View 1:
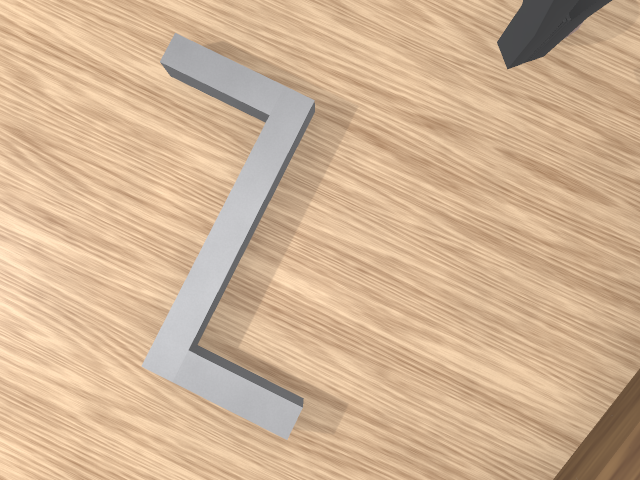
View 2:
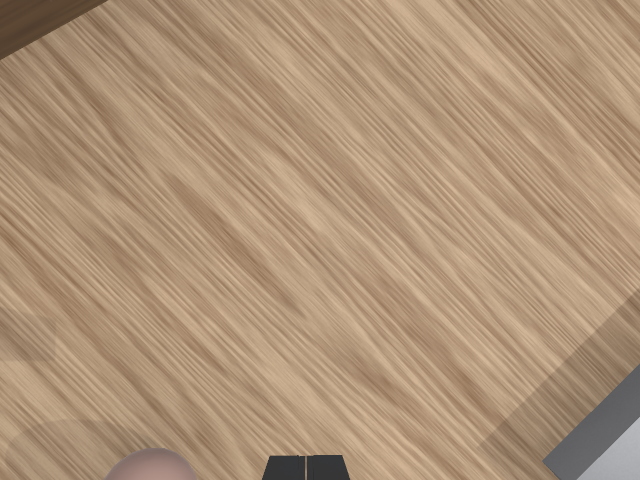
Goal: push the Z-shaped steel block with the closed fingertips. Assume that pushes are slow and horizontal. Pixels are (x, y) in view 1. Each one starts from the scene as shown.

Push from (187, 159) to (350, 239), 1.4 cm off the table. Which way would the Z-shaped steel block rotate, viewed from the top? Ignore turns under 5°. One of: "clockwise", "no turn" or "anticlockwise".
clockwise

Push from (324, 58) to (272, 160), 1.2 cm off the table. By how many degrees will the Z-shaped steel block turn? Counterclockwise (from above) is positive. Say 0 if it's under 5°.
0

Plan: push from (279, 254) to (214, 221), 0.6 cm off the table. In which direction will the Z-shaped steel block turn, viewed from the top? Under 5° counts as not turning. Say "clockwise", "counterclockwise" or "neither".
neither

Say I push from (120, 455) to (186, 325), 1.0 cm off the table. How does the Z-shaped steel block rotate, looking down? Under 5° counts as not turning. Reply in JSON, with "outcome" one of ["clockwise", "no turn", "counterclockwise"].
{"outcome": "no turn"}

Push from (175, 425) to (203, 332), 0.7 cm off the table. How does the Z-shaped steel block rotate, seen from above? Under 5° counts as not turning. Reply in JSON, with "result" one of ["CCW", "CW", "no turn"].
{"result": "no turn"}

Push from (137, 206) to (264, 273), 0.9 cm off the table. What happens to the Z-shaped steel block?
It slides, and turns counterclockwise by about 15° (seen from above).

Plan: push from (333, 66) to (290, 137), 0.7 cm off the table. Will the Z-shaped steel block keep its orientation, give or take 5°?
Yes

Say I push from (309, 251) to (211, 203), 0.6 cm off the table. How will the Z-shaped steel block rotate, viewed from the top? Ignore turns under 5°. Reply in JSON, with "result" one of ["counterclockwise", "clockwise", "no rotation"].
{"result": "counterclockwise"}

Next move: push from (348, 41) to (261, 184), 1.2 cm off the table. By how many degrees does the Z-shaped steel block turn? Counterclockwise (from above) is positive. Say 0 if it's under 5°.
0
